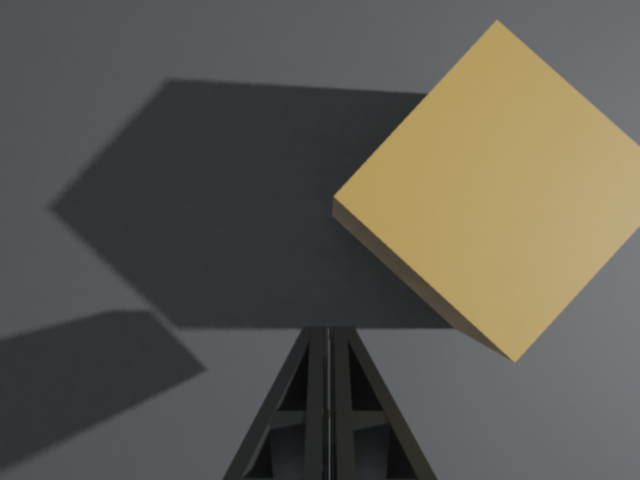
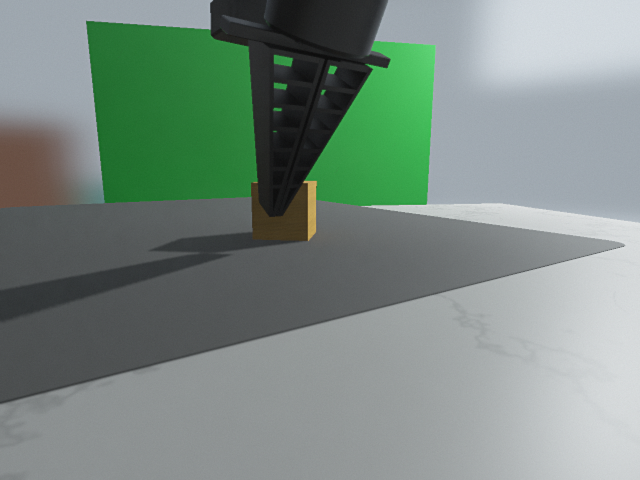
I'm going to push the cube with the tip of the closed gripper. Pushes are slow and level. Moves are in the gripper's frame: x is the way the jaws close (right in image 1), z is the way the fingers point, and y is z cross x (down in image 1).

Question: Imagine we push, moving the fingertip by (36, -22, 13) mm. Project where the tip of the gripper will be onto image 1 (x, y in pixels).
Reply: (496, 239)

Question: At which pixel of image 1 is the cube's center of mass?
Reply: (472, 202)

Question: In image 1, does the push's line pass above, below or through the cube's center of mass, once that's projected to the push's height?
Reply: Below it

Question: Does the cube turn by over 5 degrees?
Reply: Yes

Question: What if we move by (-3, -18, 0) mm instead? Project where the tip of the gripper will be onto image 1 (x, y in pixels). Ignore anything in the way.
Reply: (313, 289)

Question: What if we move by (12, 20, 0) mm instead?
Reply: (378, 425)
